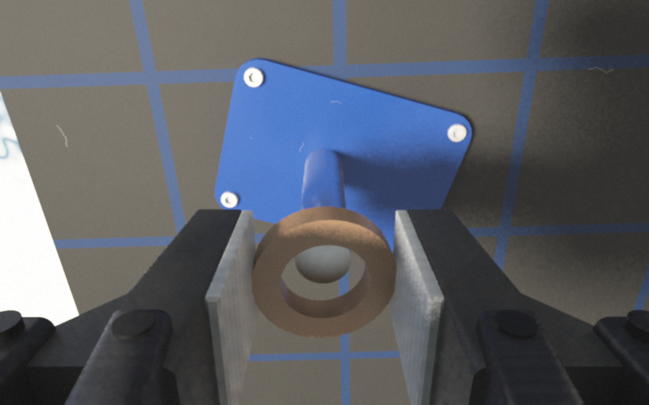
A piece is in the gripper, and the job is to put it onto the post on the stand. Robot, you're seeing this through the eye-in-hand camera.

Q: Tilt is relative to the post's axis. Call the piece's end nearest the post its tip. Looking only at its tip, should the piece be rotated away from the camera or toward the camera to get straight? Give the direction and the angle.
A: Away from the camera, 2°
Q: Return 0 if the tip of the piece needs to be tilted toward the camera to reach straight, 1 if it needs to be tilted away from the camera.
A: 1
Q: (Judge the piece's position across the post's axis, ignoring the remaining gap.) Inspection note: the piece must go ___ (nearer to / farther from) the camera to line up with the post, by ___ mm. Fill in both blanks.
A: Farther from, 0.8 mm
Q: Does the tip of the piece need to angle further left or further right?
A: Further right
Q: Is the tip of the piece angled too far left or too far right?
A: Too far left
